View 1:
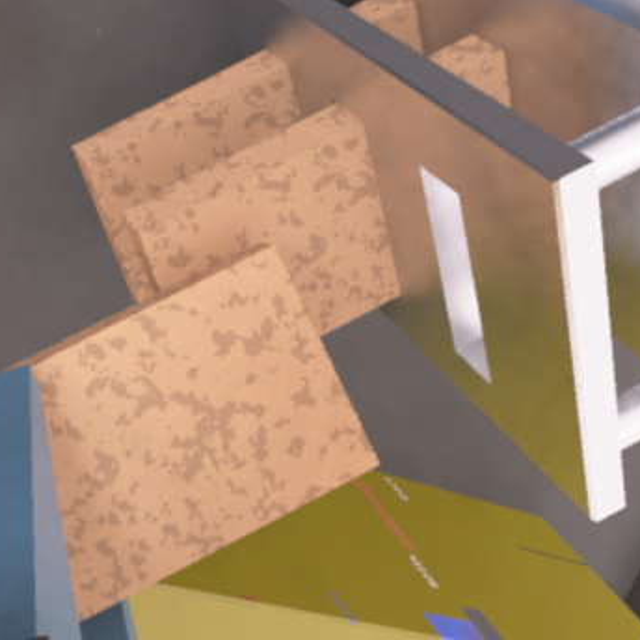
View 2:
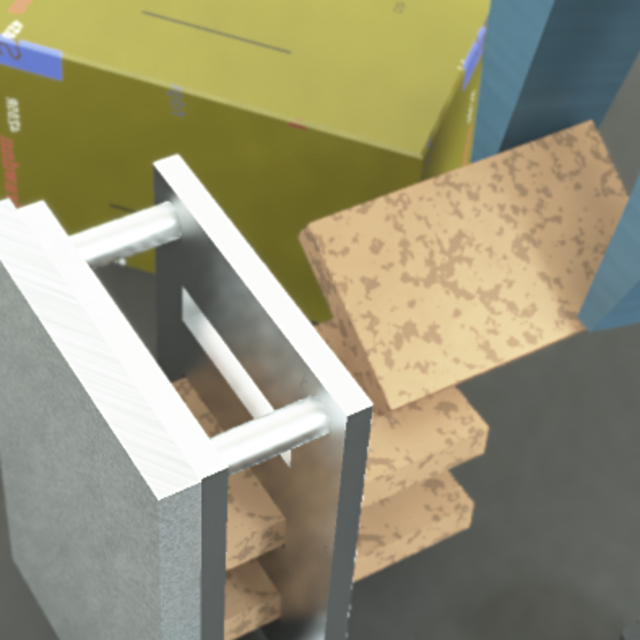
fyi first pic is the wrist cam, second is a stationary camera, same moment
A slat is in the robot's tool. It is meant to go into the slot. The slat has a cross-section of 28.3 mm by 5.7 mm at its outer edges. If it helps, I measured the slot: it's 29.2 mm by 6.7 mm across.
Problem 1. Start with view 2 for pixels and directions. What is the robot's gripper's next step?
Twist the slat 31 degrees clockwise, as seen from its rear end. Move the slat 1 mm down in the image and 7 mm toward the camera. Then slide it straight in.

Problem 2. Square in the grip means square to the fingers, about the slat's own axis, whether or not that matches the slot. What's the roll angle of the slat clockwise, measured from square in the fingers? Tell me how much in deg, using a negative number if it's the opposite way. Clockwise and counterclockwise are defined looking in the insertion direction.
-31
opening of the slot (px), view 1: [456, 279]
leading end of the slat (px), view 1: [319, 350]
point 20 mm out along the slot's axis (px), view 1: [301, 359]
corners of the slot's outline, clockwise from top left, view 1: [419, 165], [458, 194], [491, 384], [455, 350]
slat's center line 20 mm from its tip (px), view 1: [168, 427]
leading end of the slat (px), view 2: [343, 321]
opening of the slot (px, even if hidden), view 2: [261, 364]
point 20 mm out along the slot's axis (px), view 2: [389, 312]
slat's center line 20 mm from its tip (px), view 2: [463, 274]
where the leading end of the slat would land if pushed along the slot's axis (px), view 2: [242, 362]
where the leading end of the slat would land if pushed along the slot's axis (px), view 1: [437, 288]

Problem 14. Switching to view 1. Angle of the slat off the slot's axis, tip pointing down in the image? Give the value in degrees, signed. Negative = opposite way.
0

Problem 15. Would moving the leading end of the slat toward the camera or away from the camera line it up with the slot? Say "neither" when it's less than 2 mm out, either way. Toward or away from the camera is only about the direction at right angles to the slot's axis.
toward
